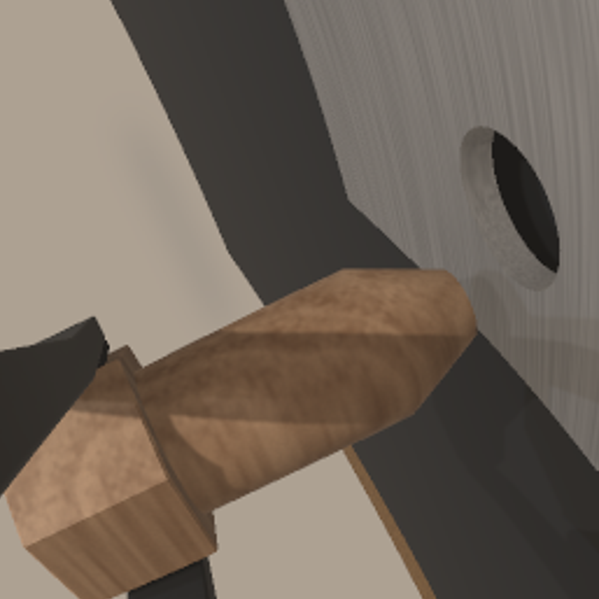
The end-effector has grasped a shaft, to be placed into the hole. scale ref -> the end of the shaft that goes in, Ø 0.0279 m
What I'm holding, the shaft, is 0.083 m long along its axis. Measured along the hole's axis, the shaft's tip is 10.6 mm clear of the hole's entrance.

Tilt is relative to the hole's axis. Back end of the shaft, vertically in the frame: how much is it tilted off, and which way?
2°, down
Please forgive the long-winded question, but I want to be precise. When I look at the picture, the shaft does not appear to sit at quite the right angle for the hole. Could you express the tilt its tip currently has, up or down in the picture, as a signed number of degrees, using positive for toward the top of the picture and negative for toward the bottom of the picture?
+2°
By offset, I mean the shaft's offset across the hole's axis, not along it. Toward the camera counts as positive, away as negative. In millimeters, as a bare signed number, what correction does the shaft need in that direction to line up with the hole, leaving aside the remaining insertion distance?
13.0
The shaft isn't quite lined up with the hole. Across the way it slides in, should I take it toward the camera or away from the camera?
toward
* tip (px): (457,303)
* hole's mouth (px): (506,209)
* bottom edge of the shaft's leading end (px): (472,338)
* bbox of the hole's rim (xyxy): [460, 126, 559, 291]
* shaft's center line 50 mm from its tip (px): (207,424)
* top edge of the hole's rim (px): (468,131)
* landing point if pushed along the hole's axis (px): (504,283)
